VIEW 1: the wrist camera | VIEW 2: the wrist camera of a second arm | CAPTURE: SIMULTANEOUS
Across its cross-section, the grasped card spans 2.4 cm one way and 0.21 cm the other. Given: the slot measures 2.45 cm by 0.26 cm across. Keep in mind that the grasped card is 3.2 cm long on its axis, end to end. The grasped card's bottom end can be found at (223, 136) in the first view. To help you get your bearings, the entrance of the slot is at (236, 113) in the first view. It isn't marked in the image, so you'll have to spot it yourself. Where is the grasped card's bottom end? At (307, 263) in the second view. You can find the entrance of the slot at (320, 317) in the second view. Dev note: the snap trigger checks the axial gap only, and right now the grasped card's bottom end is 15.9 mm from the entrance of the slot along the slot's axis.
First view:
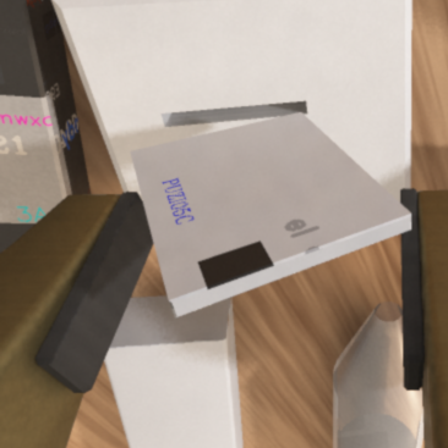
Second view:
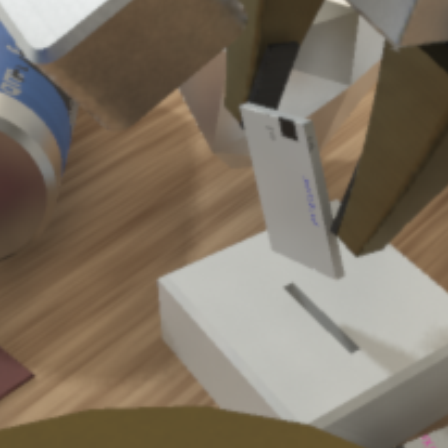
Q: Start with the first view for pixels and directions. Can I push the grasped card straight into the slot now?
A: Not yet. Swing the grasped card's rear end 18 deg left and 8 deg away from the camera, pivoting on its leading end. Move the grasped card 1.3 mm right and 3.1 mm away from the camera. Then slide it straight in.
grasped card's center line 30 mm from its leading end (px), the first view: (297, 250)
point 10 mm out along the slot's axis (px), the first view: (231, 139)
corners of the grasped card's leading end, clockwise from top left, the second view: (271, 251), (280, 247), (345, 276), (336, 281)
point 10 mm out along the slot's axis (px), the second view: (320, 279)
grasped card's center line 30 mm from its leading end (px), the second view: (276, 122)
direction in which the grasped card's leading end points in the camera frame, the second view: [0.18, 0.96, 0.20]
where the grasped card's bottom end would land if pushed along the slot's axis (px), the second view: (307, 324)
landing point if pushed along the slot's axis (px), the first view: (232, 95)
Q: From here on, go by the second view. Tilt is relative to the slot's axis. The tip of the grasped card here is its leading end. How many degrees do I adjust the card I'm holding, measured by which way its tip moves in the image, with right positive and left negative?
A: -11°
